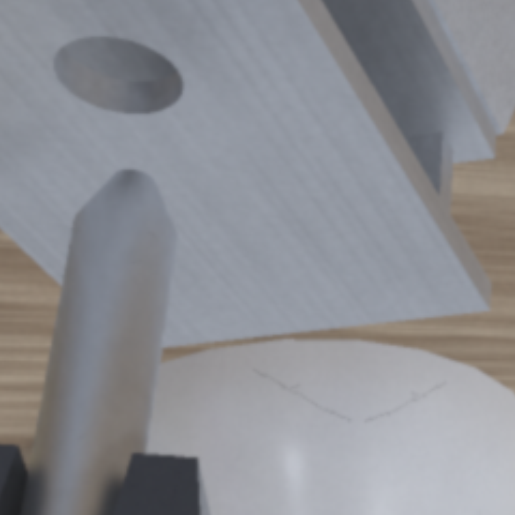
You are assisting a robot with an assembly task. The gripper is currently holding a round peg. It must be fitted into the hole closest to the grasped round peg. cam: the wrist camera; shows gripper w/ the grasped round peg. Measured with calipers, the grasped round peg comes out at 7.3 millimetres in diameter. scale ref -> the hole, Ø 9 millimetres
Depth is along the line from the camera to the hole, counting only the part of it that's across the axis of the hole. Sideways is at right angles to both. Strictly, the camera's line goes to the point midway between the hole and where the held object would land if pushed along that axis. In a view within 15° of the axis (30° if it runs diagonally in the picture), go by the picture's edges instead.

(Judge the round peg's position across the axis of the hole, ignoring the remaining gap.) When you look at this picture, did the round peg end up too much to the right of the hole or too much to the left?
right

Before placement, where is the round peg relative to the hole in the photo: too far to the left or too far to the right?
It's too far to the right.

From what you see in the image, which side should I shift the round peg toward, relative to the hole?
The left

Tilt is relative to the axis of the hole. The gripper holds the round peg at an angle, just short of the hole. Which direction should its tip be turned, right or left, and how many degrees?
Left, 2 degrees

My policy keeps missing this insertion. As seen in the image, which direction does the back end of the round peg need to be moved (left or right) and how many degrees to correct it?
Right, 2 degrees

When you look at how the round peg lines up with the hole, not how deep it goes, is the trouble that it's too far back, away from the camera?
Yes
